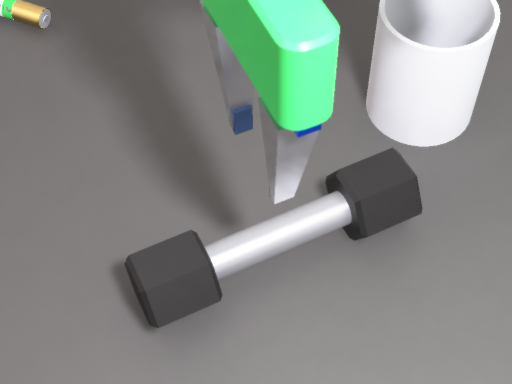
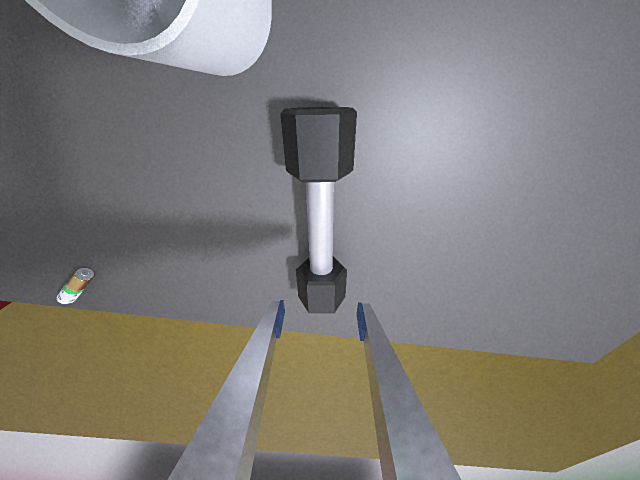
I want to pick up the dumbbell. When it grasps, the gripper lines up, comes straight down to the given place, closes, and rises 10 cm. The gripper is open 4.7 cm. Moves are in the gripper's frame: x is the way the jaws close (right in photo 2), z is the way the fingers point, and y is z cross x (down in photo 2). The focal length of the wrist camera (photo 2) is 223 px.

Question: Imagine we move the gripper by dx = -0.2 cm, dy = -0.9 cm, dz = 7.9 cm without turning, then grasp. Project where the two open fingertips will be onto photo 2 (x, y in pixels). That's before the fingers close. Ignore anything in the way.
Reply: (294, 232) and (345, 234)

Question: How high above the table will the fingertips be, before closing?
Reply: 3.3 cm

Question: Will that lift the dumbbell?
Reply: No
